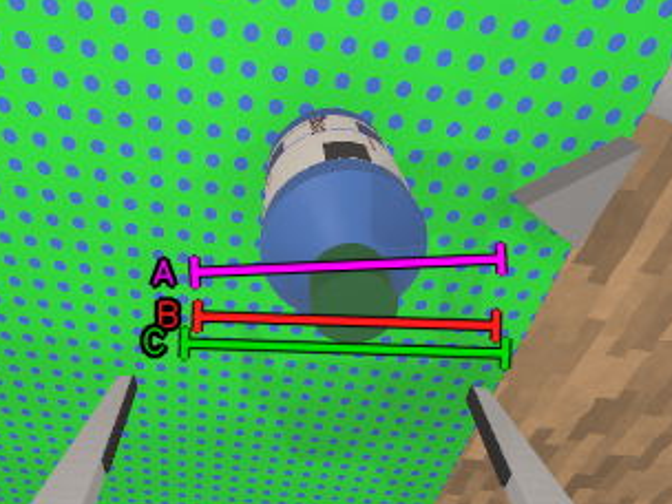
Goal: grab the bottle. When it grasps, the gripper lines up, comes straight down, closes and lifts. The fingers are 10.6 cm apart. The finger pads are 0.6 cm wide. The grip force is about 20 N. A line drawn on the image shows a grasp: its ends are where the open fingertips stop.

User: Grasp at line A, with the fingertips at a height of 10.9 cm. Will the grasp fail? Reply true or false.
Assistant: false
